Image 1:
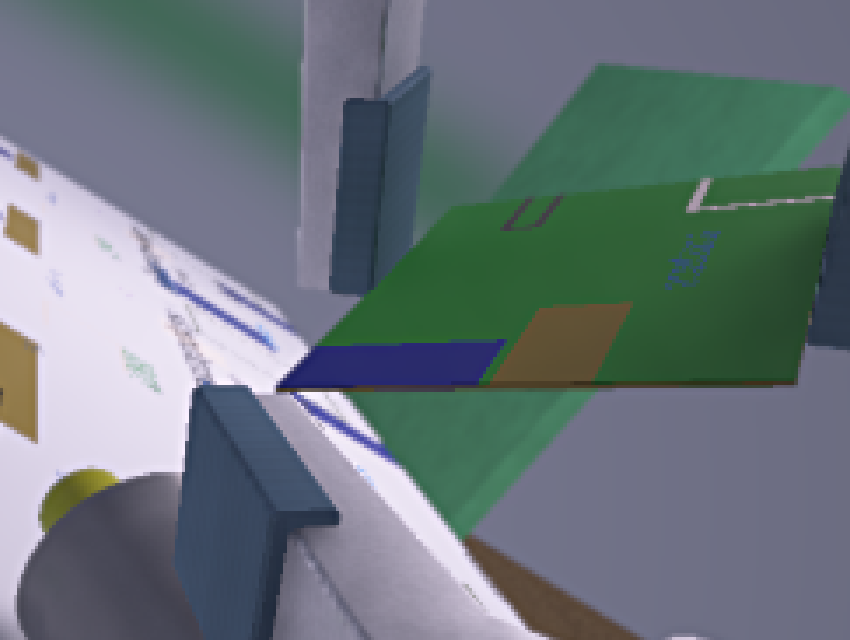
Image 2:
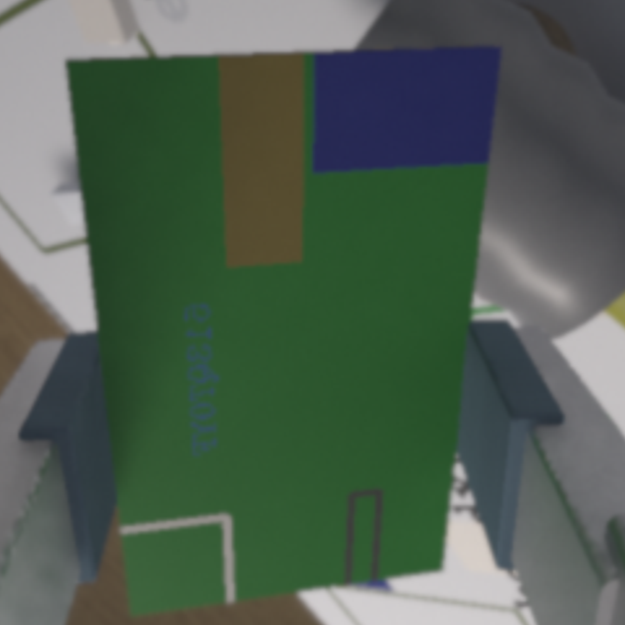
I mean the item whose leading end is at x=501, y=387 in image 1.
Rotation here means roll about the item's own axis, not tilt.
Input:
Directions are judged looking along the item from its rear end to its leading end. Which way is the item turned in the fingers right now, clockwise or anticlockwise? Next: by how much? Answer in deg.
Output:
11.2° clockwise
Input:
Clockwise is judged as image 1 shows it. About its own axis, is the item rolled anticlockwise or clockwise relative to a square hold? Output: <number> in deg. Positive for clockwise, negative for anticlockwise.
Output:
-11.2
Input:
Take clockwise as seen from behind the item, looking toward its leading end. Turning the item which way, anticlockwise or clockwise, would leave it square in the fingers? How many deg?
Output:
11.2° anticlockwise
